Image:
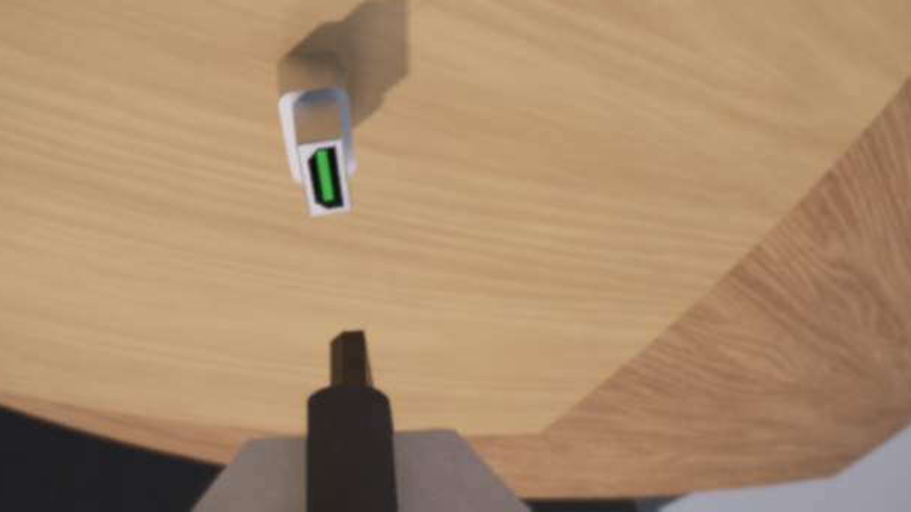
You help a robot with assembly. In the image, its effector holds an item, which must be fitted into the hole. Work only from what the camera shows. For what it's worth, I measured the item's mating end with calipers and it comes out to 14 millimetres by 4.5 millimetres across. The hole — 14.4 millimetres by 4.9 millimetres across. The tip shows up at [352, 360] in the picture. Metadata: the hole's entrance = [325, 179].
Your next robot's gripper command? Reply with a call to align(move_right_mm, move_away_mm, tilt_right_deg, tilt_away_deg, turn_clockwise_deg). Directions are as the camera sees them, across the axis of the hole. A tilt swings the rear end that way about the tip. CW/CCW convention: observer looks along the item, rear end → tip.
align(0.7, 0.0, 8, 4, 0)

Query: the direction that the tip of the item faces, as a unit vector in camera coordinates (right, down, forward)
[-0.11, -0.56, 0.82]

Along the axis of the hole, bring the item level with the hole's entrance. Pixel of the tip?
[321, 180]

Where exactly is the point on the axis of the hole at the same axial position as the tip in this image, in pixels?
[357, 359]

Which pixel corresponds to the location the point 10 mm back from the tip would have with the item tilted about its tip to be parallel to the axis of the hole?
[366, 429]
